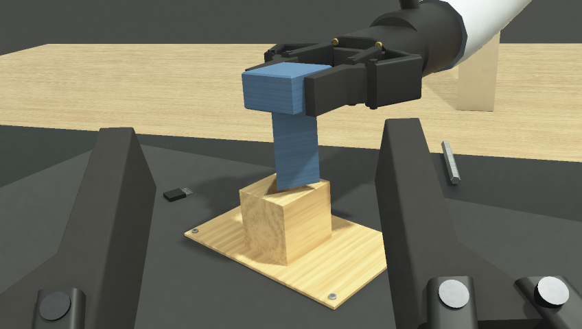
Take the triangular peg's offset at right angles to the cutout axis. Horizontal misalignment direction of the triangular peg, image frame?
right

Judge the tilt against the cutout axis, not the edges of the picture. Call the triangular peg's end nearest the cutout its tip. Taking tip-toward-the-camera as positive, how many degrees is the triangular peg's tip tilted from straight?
3 degrees

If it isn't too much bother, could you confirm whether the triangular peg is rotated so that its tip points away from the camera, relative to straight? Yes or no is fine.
No

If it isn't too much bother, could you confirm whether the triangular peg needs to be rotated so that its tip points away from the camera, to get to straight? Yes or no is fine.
Yes

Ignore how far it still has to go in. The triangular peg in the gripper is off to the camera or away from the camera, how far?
To the camera, 5.8 mm.
